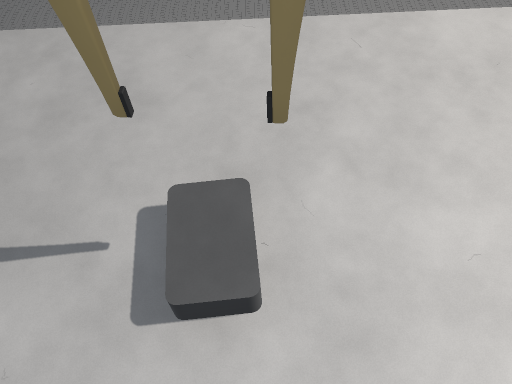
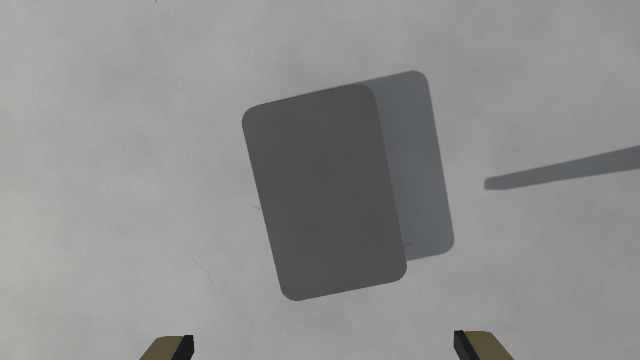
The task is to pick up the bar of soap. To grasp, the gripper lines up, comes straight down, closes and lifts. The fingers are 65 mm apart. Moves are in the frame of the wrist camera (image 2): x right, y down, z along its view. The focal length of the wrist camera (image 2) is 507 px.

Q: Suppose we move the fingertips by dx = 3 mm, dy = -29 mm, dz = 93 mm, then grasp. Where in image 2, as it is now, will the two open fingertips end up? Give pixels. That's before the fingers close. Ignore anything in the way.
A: (255, 206) and (404, 204)

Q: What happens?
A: It's held firmly, and lifts cleanly.
